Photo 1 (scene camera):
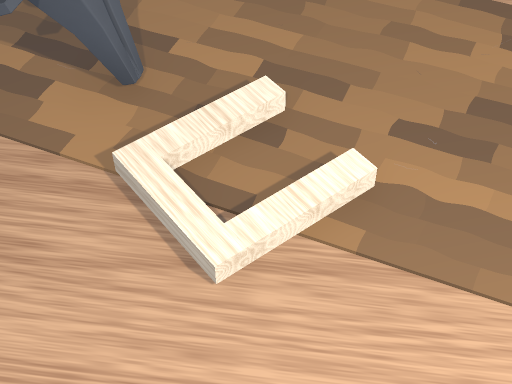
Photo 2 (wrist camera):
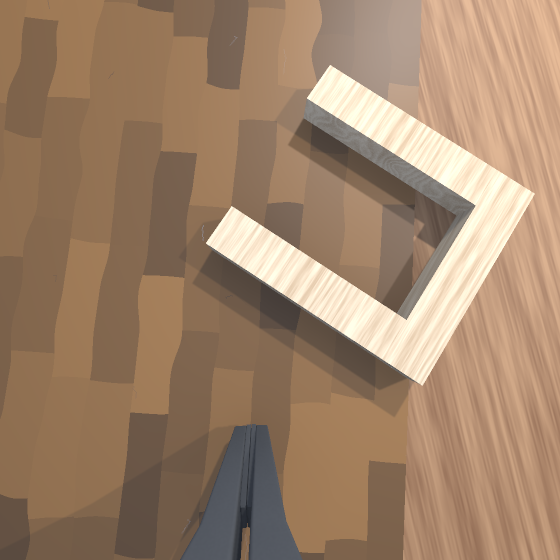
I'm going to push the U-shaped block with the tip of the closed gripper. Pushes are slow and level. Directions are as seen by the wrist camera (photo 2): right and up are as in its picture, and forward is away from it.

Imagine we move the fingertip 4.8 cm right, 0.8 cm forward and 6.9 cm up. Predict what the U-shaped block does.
It slides along with almost no turn.

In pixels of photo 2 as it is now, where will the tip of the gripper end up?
(365, 264)

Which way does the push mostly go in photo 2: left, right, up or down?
up

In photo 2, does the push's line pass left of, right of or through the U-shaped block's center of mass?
Through it

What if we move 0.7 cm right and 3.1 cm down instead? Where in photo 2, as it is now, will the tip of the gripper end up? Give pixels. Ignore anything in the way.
(268, 509)
